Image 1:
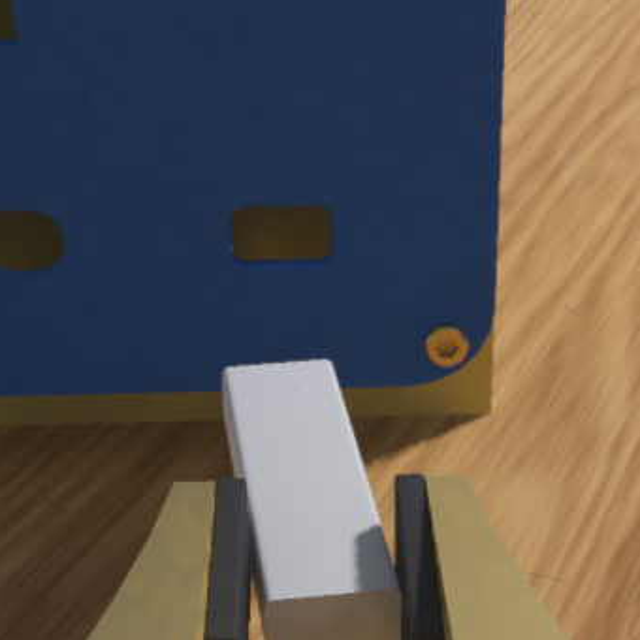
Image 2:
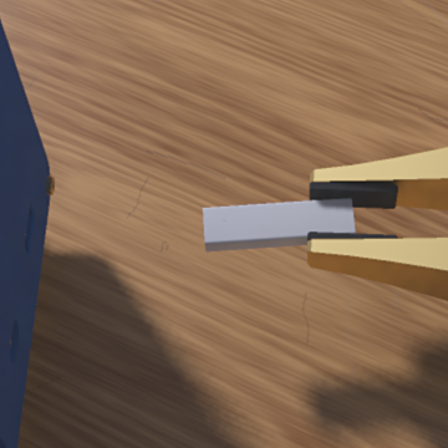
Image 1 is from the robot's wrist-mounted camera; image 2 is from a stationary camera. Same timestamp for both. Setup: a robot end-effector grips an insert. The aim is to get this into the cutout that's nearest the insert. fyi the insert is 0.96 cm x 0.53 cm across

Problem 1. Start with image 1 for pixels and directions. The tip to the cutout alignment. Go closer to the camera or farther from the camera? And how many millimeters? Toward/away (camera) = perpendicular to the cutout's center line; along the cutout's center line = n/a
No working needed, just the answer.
farther, 3 mm

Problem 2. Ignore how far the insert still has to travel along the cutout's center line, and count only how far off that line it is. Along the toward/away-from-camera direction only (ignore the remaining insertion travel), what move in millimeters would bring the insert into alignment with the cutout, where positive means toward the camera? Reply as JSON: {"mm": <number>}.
{"mm": -3}

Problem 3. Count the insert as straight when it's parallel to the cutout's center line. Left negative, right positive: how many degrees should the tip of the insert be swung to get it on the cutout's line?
7°

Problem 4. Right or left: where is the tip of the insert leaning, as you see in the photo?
left

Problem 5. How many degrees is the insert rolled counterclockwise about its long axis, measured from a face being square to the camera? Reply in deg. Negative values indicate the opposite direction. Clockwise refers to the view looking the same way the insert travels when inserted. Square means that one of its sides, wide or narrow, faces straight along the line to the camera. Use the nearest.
-10
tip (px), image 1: (278, 390)
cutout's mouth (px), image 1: (281, 237)
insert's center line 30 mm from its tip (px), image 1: (324, 583)
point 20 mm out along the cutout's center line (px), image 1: (279, 314)
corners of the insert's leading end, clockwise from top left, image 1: (221, 367), (332, 359), (333, 413), (224, 421)
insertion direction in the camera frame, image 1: [-0.02, -0.51, 0.86]
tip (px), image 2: (204, 230)
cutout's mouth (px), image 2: (30, 229)
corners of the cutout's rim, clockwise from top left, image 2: (30, 202), (35, 214), (29, 255), (24, 244)
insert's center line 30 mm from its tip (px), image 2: (331, 221)
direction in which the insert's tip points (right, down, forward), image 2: [-1.00, 0.07, 0.01]
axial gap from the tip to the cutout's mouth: 42 mm
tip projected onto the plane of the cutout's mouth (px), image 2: (28, 223)
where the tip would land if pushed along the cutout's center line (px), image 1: (281, 210)
